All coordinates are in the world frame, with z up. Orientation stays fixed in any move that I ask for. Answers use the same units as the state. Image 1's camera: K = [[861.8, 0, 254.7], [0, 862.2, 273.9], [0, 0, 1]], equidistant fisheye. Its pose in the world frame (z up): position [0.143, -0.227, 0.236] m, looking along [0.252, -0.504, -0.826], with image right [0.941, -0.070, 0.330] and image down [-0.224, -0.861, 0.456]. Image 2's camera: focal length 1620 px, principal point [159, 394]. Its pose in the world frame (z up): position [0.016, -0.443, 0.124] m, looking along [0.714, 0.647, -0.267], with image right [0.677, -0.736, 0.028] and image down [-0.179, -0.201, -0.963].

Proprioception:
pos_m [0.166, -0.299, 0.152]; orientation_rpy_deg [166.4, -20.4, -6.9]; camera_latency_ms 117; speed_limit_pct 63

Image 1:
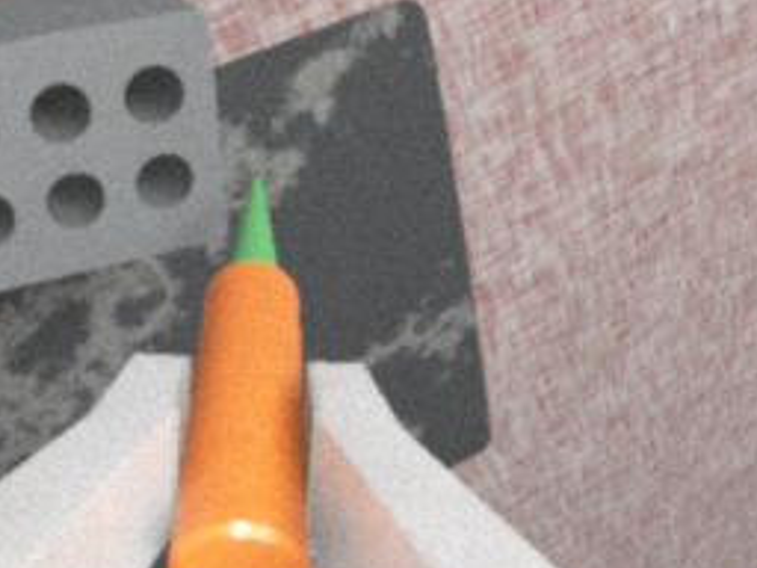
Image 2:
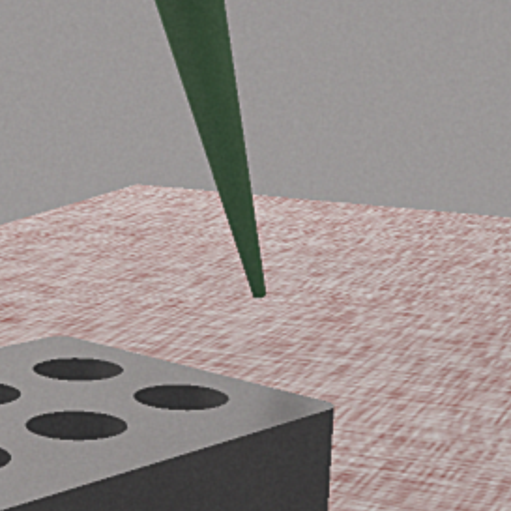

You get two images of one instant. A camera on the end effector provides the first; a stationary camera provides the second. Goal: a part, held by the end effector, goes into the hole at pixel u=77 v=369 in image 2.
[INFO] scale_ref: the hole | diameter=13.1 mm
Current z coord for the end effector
0.152 m
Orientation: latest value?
[166.4, -20.4, -6.9]
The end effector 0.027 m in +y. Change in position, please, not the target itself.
[0.000, 0.027, 0.000]
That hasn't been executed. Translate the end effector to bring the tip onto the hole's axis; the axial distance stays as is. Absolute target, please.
[0.148, -0.280, 0.152]
